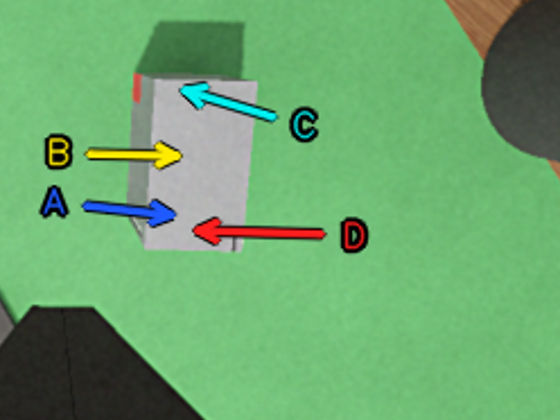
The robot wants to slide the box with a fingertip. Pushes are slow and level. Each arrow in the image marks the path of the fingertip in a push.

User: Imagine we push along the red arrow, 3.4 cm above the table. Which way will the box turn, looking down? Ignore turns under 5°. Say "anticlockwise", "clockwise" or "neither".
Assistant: clockwise
